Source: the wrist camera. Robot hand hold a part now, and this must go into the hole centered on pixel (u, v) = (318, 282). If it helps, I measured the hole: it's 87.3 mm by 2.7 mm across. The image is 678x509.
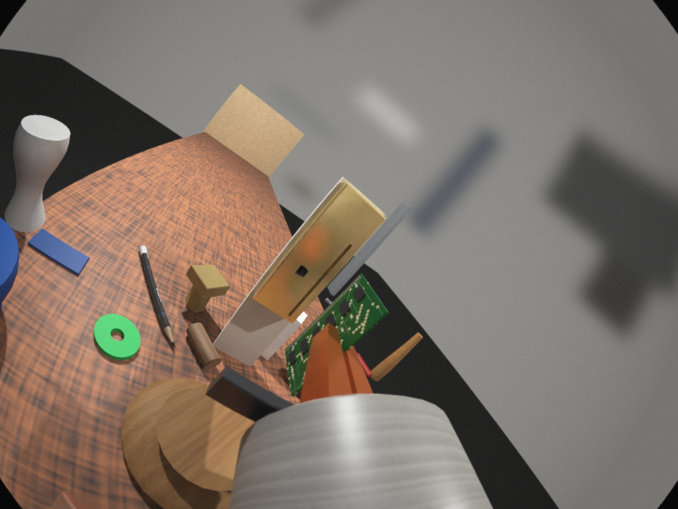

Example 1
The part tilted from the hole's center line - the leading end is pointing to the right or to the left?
left
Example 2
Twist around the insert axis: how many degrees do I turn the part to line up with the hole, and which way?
3°, counterclockwise
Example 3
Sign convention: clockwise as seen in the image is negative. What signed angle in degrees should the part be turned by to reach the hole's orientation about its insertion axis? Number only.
3
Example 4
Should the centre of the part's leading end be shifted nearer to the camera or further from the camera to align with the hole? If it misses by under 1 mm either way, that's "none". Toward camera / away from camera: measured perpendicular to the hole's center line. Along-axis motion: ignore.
nearer
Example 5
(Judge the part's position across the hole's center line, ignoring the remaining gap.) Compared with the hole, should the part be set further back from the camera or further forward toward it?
Further forward
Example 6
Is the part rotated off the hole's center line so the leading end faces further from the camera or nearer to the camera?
nearer
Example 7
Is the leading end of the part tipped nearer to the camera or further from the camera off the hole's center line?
nearer
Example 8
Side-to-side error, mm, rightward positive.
-1.8 mm
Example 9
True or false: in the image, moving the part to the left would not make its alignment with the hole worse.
False
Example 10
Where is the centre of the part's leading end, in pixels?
(320, 314)
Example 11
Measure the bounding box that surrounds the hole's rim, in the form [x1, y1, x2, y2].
[288, 244, 351, 316]
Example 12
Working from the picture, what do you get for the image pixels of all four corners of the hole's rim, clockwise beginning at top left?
(349, 244), (351, 246), (290, 316), (288, 314)
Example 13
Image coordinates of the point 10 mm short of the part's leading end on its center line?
(323, 323)
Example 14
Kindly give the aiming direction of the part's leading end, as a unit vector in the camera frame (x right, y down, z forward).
[-0.25, -0.41, 0.88]
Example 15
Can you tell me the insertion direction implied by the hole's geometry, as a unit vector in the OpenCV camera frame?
[-0.15, -0.37, 0.92]
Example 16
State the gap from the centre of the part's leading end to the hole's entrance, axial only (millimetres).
39.7
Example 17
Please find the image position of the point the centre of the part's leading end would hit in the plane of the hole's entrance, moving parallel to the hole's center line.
(316, 289)
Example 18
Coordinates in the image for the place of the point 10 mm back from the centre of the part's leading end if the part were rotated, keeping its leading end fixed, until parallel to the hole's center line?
(322, 322)
